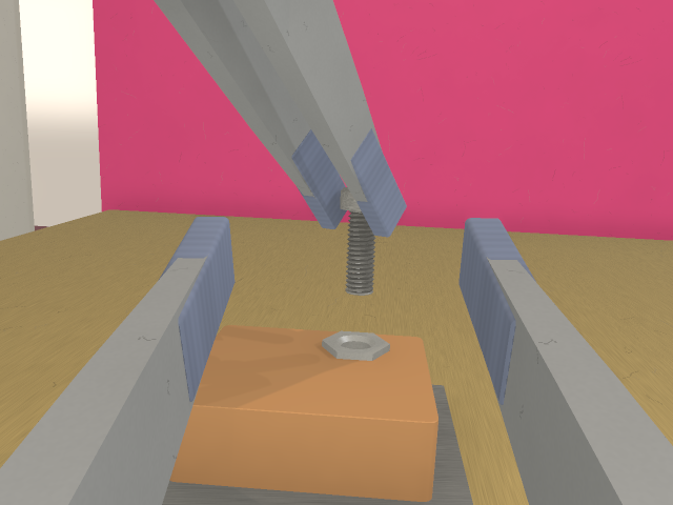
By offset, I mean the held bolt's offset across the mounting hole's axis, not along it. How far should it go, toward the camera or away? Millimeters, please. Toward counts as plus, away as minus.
-3 mm
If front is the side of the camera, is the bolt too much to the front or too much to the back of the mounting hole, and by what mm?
Too much to the front, 3 mm.
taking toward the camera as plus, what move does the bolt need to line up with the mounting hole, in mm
-3 mm
